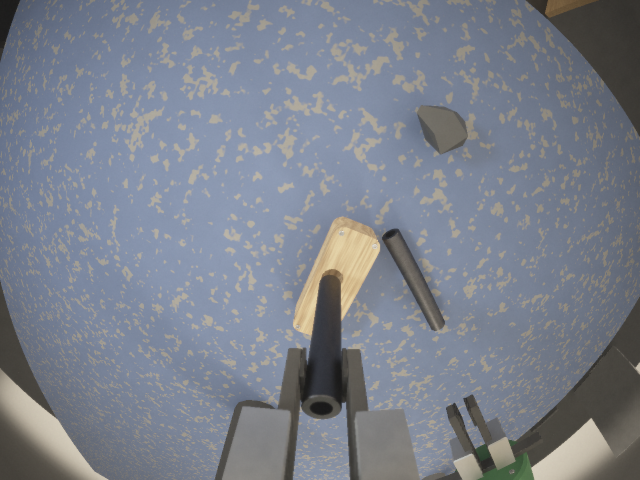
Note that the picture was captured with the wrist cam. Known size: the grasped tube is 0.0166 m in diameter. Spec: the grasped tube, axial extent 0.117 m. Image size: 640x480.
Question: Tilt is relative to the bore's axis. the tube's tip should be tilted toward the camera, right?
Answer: yes

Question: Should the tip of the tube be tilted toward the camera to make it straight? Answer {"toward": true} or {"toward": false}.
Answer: {"toward": true}

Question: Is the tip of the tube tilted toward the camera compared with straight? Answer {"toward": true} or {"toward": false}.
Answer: {"toward": false}

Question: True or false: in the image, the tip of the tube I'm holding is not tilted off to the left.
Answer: True

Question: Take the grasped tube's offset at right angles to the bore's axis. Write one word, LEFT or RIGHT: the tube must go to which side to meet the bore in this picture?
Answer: RIGHT

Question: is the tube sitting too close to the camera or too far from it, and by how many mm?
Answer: too close to the camera, 1.9 mm

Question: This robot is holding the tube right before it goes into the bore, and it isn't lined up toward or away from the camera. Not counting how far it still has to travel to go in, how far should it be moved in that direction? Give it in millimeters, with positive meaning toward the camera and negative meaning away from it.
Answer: -1.9 mm

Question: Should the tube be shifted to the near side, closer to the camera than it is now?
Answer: No
